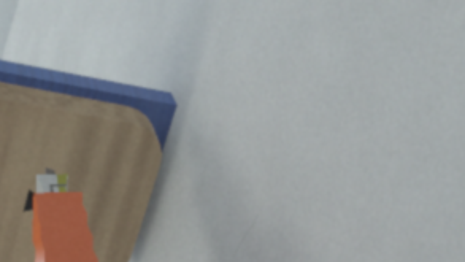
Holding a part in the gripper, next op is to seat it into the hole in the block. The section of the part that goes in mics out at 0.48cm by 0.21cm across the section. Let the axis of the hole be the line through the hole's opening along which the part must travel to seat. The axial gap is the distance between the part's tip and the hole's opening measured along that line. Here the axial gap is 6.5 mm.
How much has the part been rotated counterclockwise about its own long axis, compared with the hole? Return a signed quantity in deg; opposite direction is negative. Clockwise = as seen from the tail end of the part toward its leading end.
+11
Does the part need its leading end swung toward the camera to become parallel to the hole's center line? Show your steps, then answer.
Leading end at (49, 176)
20 mm back along its center line: (59, 228)
If it were straight, that would be at (56, 224)
The difference has a component of 4.7 px away from the camera
At about 4.29 px/mm, that's 4.7 / 4.29 = 1.1 mm
Its tail end leans asin(1.1 / 20) = 3° that way, so its leading end points toward the camera
Answer: no
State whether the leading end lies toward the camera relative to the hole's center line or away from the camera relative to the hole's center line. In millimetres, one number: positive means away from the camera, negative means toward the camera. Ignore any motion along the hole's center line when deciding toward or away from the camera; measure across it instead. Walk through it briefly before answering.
Leading end at (49, 176), hole at (32, 201)
Gap along the axis ≈ 6.5 mm
Pushed straight in, it lands at (47, 162)
Its miss has a component of 37.4 px toward the camera
Scale that way ≈ 3.84 px/mm
Offset = 37.4 / 3.84 = 9.7 mm
Answer: -9.7
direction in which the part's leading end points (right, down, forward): [-0.04, -0.44, 0.90]
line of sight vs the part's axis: 32 degrees
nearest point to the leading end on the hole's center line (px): (33, 216)
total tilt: 3 degrees
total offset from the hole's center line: 10.8 mm
